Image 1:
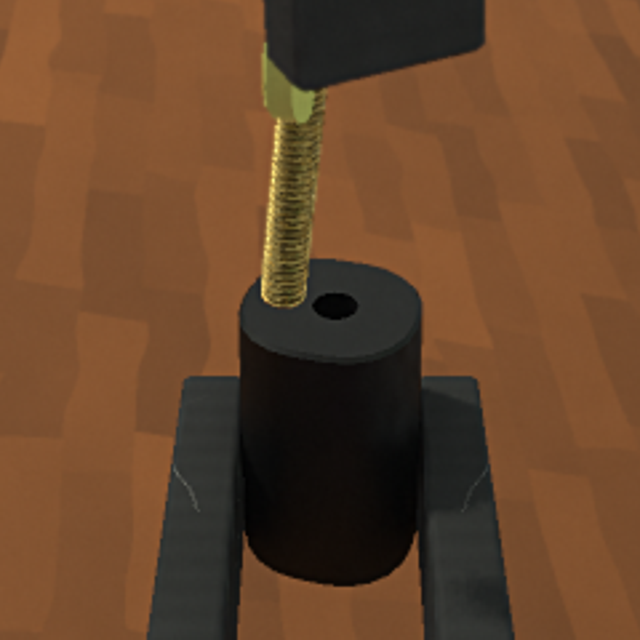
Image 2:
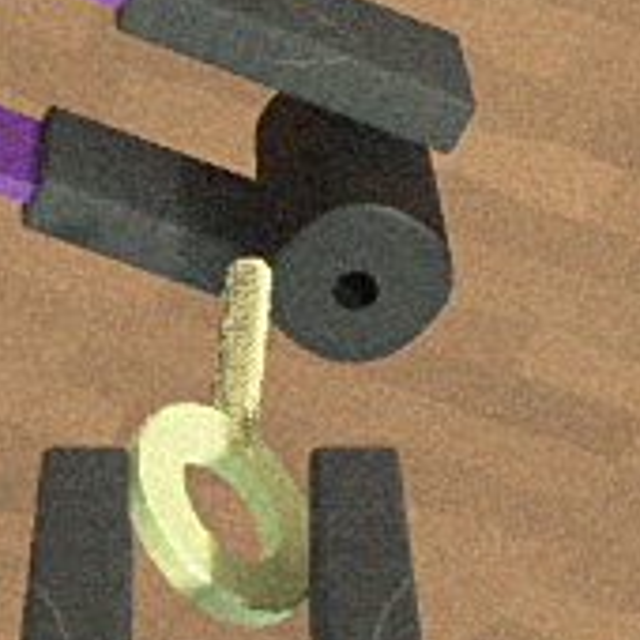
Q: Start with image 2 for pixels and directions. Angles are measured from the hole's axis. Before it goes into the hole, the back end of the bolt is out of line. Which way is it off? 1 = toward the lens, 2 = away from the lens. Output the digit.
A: 2
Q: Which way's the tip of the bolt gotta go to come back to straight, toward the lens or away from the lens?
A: Away
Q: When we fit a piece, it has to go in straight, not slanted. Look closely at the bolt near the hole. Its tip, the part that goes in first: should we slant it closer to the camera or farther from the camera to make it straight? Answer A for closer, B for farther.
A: B
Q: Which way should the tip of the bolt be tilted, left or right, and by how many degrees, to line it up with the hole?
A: Left, 6 degrees
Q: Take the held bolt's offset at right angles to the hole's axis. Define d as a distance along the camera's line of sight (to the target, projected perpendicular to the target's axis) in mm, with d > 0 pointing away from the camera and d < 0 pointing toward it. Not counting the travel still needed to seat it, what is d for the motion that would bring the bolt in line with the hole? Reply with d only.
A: 10.7
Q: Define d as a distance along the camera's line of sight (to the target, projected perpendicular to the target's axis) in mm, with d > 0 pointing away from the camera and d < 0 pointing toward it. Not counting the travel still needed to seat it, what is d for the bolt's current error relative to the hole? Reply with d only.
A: -10.7
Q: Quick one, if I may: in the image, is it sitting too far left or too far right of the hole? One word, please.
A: left
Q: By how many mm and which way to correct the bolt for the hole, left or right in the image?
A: 9.6 mm right
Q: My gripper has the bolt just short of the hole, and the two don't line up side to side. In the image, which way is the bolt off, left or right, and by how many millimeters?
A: Left, 9.6 mm
